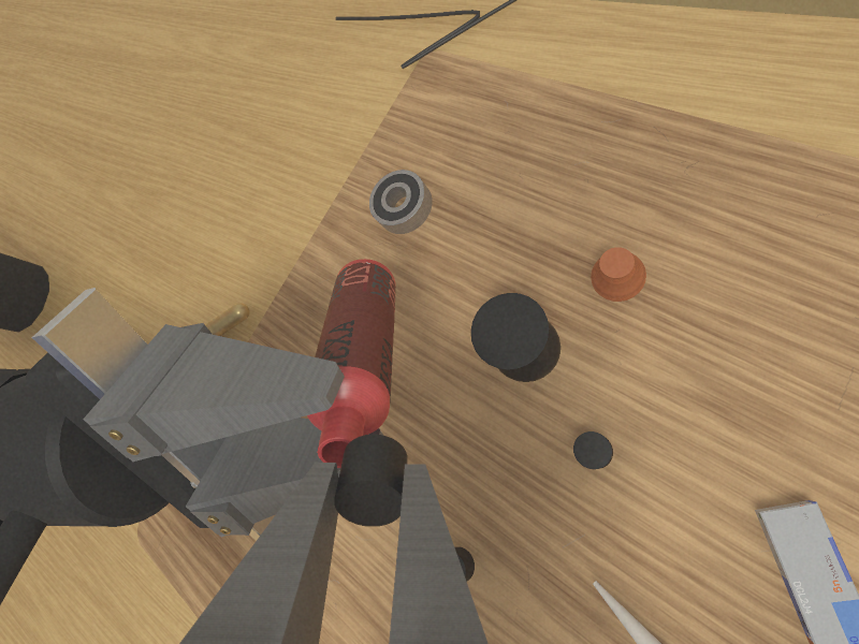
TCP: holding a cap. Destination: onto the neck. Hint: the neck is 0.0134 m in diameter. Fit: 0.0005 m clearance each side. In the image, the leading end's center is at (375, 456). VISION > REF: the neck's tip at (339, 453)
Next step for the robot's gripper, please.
Tilt the cap's tail end 2° to the right, pivoting on its leading end. Shift the cap 11.0 mm to the left and 6.3 mm further from the camera. Then push it straight on.

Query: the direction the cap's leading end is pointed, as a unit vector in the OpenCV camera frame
[0.02, -0.53, 0.85]

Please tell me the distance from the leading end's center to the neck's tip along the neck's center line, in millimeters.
5.6 mm

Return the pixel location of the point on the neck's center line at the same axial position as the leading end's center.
(336, 467)

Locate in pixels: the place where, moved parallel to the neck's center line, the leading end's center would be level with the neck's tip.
(376, 442)

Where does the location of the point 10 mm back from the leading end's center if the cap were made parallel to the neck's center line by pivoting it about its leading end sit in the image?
(373, 483)
